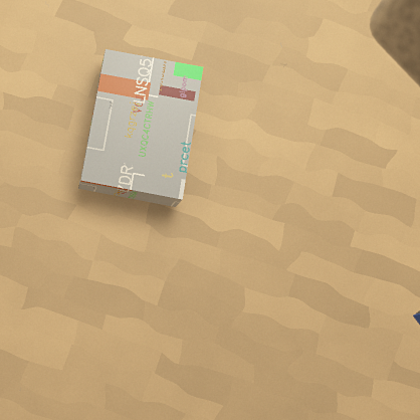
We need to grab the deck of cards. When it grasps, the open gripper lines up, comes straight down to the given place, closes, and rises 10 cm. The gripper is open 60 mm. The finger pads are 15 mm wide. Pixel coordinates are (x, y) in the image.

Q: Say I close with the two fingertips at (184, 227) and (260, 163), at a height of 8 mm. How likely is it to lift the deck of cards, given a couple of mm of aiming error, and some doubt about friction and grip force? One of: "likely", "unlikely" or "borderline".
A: unlikely
